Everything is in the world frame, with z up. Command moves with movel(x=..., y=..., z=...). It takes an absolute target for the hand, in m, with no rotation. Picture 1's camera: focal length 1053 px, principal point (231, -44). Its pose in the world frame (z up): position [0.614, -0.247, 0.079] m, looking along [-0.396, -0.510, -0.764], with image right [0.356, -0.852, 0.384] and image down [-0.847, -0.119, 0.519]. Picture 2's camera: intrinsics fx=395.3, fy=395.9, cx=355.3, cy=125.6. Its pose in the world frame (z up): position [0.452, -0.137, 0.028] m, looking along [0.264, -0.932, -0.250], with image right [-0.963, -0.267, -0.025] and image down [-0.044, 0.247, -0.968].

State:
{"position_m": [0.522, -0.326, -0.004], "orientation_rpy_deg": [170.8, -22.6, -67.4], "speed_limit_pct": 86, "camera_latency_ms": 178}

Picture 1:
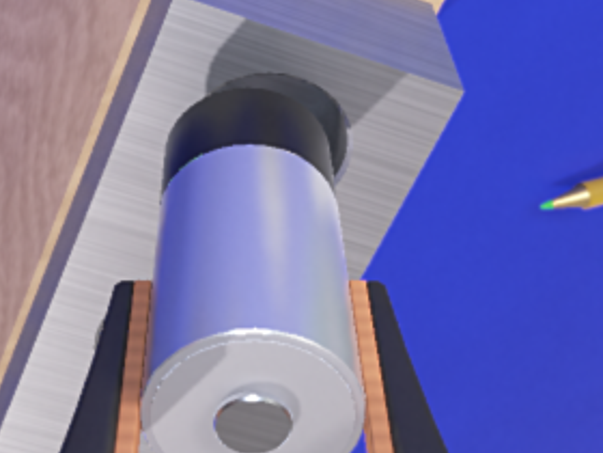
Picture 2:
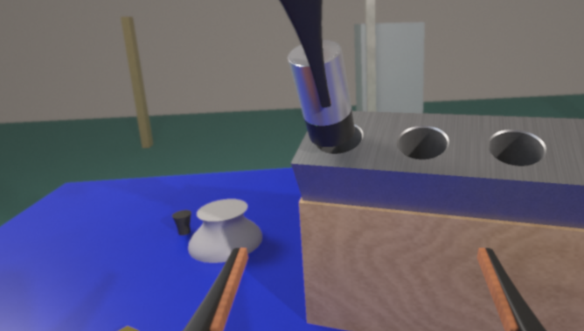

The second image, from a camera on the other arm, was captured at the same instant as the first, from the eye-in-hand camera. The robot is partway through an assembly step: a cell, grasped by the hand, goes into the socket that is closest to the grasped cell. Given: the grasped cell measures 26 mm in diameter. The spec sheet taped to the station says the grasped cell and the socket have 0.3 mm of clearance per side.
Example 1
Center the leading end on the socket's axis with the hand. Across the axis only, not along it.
movel(x=0.520, y=-0.330, z=-0.002)
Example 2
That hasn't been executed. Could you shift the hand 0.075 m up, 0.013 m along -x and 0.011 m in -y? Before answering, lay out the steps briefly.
Now at [0.522, -0.326, -0.004]
Move by [-0.013, -0.011, 0.075]
x: 0.522 - 0.013 = 0.509
y: -0.326 - 0.011 = -0.337
z: -0.004 + 0.075 = 0.071
Final answer: movel(x=0.509, y=-0.337, z=0.071)
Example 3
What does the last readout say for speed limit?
86%
